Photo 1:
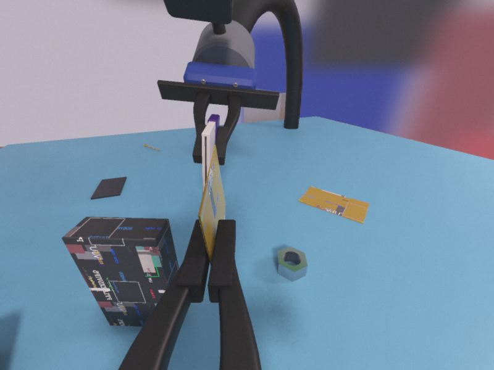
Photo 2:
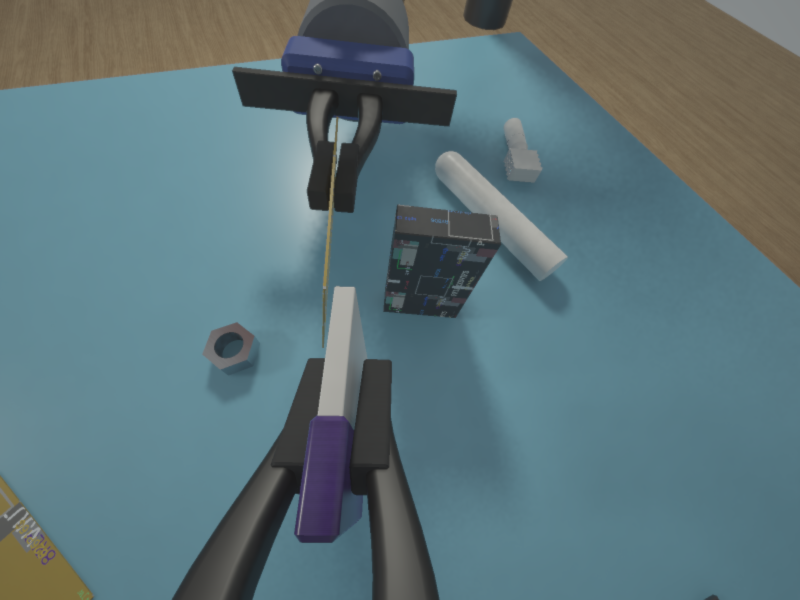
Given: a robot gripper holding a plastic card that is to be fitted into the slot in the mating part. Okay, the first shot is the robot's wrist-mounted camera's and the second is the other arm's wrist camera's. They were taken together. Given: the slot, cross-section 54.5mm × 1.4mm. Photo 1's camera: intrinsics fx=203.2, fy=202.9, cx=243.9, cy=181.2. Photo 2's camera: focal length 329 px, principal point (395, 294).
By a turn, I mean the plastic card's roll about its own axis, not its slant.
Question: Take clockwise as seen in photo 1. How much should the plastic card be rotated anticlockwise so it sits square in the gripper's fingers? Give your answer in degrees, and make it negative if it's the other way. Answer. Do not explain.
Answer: -6.2
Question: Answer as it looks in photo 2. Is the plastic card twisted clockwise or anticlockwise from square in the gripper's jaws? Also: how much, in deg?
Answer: 6.2° clockwise
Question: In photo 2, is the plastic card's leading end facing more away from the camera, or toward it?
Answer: Toward
